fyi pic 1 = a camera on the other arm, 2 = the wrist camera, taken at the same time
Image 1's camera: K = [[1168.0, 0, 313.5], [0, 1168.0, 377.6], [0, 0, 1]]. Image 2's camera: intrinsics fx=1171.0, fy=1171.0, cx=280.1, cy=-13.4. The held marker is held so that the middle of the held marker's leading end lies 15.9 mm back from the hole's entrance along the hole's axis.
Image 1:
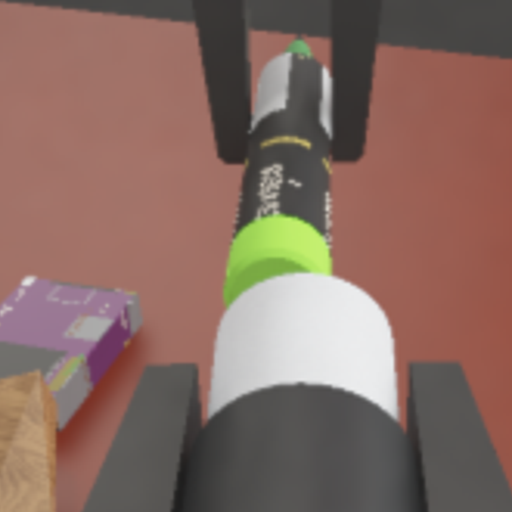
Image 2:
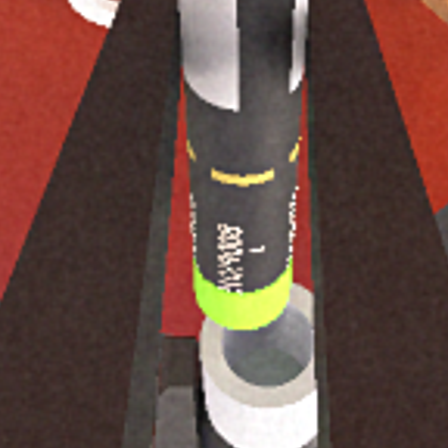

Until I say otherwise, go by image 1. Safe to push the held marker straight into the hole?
No. Swing the held marker's rear end 4° towards the camera, pivoting on its leading end. Shift the held marker 4.2 mm right and 2.5 mm towards the camera. Then slide it straight in.
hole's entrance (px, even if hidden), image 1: (304, 348)
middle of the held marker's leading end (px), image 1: (276, 299)
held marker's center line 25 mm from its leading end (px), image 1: (282, 225)
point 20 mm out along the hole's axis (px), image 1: (305, 270)
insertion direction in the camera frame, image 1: [0.00, 0.60, -0.80]
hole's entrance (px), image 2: (268, 341)
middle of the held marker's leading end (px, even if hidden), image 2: (242, 288)
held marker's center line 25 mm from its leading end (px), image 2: (242, 204)
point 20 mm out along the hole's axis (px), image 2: (268, 290)
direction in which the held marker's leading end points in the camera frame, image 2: [-0.03, 0.69, 0.73]
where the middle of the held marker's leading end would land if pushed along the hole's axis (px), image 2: (243, 328)
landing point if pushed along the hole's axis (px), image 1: (273, 362)
